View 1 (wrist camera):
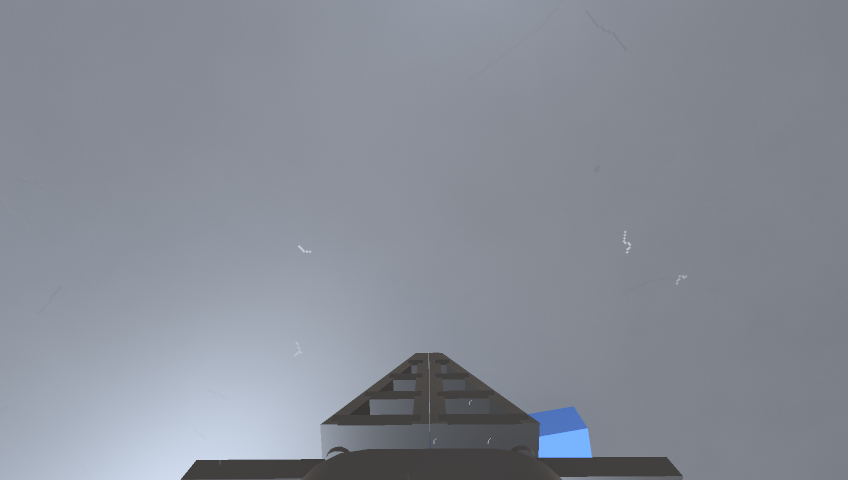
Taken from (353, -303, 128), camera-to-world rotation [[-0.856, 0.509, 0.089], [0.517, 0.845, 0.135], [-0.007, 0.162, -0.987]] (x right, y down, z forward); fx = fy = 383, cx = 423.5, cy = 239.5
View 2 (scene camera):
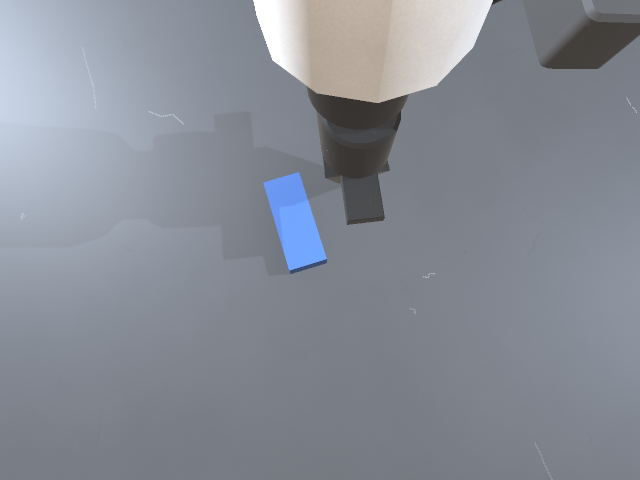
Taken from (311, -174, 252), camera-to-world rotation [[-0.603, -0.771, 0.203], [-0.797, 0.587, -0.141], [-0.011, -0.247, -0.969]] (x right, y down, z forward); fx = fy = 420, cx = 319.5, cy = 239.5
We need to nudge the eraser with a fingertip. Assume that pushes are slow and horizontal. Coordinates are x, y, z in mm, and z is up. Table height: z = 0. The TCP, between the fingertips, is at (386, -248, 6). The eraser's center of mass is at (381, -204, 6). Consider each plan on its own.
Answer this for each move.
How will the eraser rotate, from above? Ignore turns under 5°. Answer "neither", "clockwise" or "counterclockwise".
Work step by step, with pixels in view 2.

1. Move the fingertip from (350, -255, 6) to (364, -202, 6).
Center of mass: (294, 222)
Path: (391, 212) to (308, 246)
Looking along the push, its line passes 17 mm left of the center of mass.
Pushing on the left turns it clockwise.
Answer: clockwise

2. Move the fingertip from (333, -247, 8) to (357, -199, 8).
Center of mass: (294, 222)
Path: (400, 241) to (312, 257)
Looking along the push, its line passes 23 mm left of the center of mass.
Pushing on the left turns it clockwise.
Answer: clockwise

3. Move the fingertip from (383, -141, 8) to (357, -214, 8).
Center of mass: (294, 222)
Path: (204, 281) to (332, 242)
Looking along the push, its line passes 19 mm right of the center of mass.
Pushing on the right turns it counterclockwise.
Answer: counterclockwise
